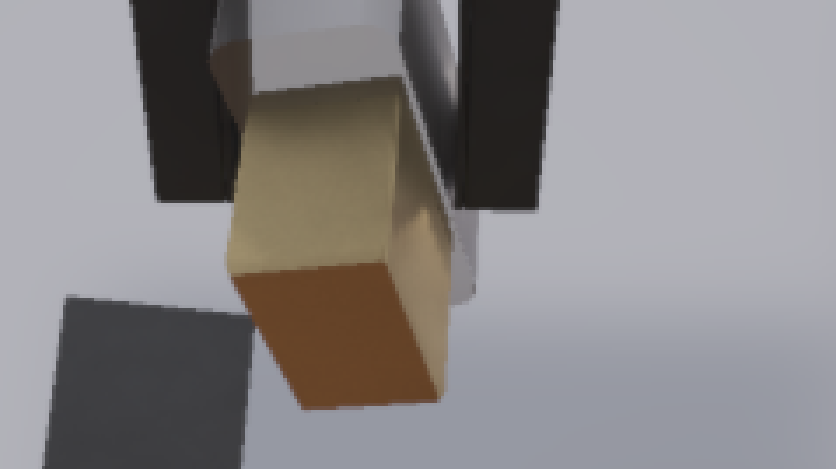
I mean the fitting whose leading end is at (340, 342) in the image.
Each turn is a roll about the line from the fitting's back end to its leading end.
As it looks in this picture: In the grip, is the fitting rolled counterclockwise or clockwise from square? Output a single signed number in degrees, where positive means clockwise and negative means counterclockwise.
-12
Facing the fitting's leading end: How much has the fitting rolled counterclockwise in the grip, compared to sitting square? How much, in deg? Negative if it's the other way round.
12
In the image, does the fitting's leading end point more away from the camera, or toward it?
Toward
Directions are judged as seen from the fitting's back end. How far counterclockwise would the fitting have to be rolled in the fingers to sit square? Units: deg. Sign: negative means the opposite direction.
12
